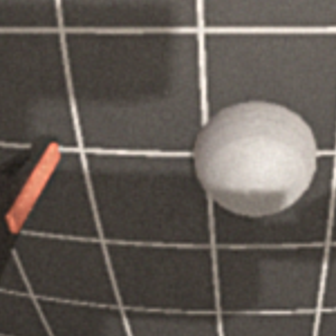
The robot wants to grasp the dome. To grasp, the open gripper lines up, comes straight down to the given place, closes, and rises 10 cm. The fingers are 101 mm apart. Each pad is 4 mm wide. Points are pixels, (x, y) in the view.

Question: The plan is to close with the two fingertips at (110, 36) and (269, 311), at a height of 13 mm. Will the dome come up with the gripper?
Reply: No.
